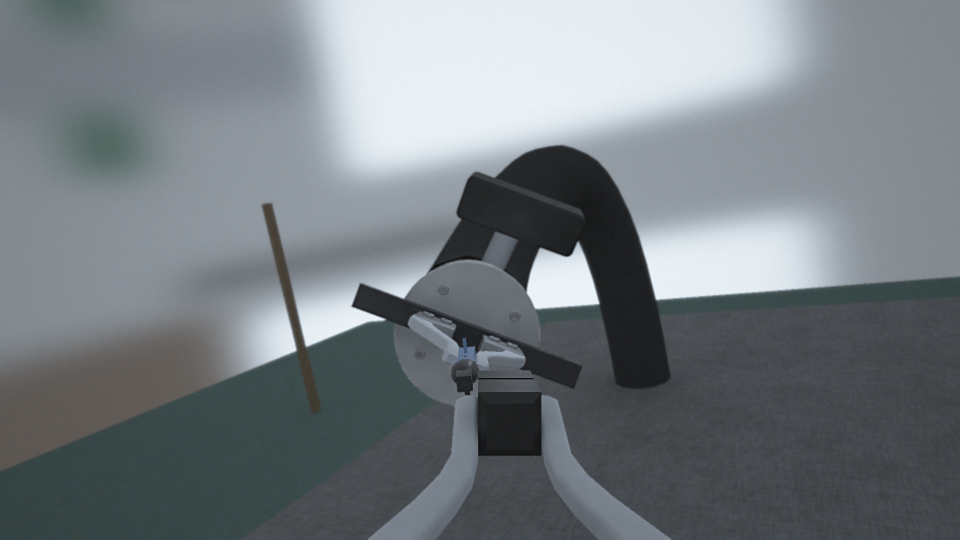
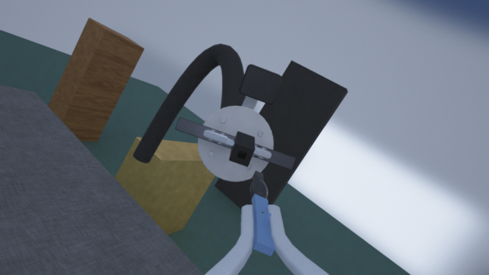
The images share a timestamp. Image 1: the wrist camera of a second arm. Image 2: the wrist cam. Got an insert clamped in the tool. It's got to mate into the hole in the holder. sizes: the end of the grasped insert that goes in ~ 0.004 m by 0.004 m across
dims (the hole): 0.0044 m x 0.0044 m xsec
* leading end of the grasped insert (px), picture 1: (464, 384)
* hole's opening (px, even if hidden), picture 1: (504, 395)
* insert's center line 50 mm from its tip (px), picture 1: (466, 352)
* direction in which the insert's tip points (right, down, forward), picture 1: [0.02, 0.00, -1.00]
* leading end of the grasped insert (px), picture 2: (257, 175)
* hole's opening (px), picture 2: (241, 155)
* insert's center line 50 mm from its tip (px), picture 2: (263, 243)
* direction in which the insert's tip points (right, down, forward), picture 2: [0.01, -0.31, 0.95]
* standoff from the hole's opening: 16.6 mm
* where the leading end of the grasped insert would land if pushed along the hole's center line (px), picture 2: (256, 161)
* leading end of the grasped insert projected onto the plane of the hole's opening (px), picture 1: (462, 399)
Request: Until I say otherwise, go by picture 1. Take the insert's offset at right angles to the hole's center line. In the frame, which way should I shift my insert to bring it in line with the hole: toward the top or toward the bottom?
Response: top
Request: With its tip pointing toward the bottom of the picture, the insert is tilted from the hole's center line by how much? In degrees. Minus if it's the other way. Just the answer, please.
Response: 1
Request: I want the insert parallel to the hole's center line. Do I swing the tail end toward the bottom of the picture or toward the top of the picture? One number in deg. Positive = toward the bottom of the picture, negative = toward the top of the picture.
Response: 1
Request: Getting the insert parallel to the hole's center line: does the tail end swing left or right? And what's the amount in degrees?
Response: right, 1°
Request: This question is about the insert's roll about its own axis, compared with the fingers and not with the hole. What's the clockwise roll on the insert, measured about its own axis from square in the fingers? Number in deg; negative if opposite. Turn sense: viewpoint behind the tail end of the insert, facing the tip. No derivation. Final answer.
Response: 26
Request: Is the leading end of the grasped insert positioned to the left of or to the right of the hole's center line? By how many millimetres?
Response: left, 9.3 mm
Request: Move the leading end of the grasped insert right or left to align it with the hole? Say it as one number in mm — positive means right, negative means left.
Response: 9.3
